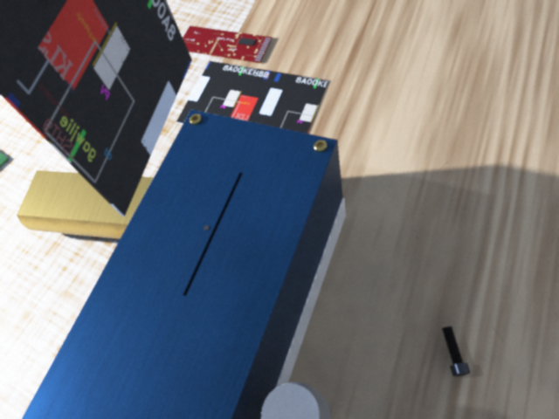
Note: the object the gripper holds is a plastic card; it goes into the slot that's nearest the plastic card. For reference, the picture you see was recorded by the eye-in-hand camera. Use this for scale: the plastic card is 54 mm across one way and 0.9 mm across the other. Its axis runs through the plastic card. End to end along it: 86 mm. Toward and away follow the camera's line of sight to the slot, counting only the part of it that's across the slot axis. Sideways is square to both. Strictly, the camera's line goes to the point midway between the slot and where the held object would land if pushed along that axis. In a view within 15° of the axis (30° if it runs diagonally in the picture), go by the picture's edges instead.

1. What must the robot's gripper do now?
Twist the plastic card 6° clockwise, as seen from its rear end. Move the plastic card 3 mm to the left and 2 mm nearer to the camera. Then guide it straight in.
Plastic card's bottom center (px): (160, 131)
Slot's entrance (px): (214, 230)
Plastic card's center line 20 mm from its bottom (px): (129, 82)
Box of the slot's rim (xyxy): [183, 173, 242, 293]
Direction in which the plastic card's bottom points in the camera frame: [0.16, 0.46, 0.88]
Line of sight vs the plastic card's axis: 43°
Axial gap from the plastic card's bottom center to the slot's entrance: 58 mm
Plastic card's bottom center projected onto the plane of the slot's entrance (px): (217, 222)
